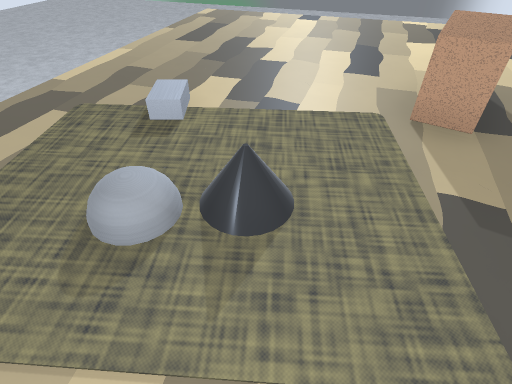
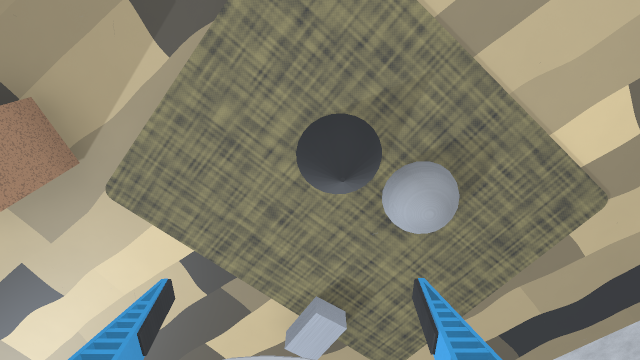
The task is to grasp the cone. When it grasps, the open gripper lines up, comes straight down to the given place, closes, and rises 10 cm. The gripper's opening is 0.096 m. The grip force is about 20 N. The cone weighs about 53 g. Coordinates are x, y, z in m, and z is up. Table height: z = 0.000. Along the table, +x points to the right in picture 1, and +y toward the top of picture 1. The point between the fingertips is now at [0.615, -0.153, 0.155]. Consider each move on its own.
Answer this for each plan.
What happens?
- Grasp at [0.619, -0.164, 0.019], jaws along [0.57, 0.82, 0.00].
A finger catches its edge, and pushes it aside.
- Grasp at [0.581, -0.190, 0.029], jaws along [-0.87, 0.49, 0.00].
The fingers miss it, and close on air.
